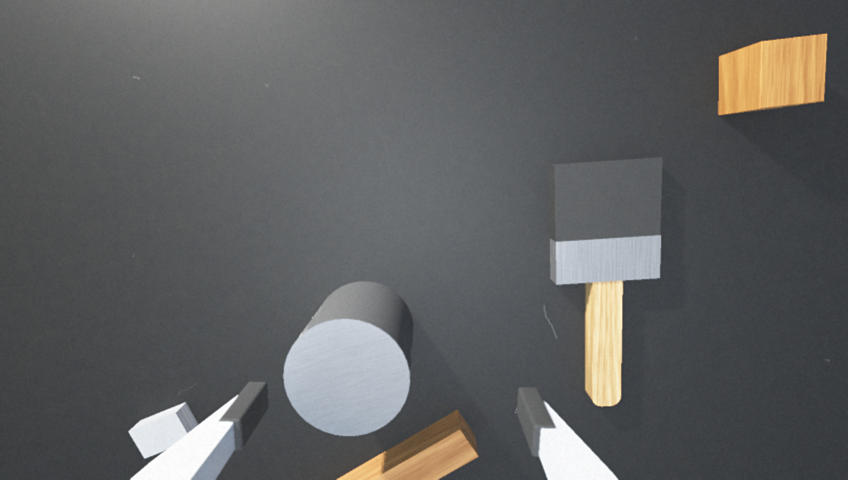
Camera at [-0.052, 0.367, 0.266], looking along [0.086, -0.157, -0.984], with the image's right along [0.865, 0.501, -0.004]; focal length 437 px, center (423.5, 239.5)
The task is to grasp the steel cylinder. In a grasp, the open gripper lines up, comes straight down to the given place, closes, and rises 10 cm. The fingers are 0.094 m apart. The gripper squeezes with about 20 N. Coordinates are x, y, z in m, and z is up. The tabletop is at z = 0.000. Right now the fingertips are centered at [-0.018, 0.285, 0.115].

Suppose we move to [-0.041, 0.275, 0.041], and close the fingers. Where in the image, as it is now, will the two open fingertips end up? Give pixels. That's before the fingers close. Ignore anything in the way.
[270, 317] and [443, 321]

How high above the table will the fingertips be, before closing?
0.041 m

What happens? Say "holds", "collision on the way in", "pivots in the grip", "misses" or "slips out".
slips out
